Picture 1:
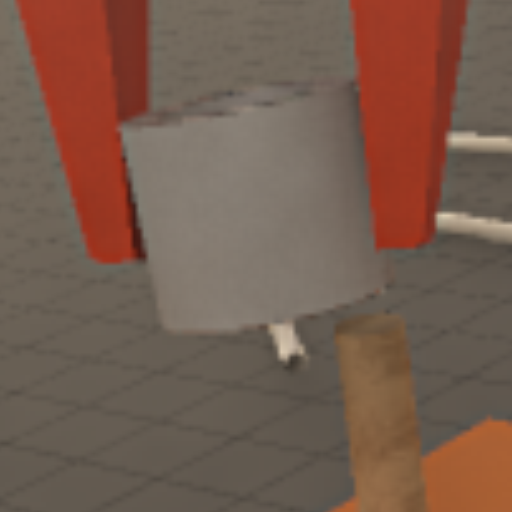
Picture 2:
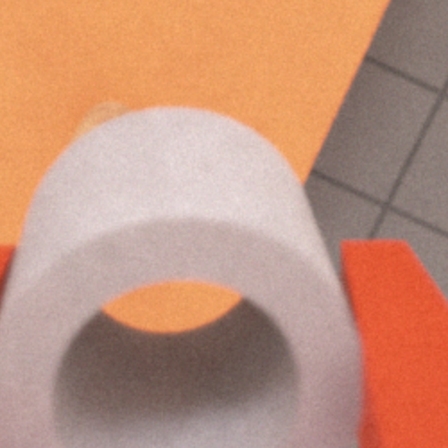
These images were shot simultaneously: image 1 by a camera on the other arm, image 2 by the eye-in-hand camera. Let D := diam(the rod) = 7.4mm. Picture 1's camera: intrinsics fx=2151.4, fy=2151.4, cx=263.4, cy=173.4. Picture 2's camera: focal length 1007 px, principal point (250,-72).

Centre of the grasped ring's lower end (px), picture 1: (278,301)
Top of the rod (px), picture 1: (369,324)
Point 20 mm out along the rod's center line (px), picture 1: (344,137)
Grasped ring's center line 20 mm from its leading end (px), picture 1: (240,114)
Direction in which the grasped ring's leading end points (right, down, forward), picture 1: [0.20, 0.97, 0.13]
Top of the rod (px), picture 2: (65,229)
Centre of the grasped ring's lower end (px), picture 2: (169,244)
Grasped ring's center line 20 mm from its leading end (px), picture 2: (176,383)
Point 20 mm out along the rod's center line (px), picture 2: (14,338)
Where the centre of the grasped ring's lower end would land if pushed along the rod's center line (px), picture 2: (171,232)
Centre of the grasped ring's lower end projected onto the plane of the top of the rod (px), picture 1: (282,326)
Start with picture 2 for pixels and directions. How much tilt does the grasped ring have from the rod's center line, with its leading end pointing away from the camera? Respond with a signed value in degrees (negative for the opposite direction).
-2.7
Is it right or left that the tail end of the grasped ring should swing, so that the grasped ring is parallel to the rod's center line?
Left
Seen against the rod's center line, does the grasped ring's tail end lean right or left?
Right
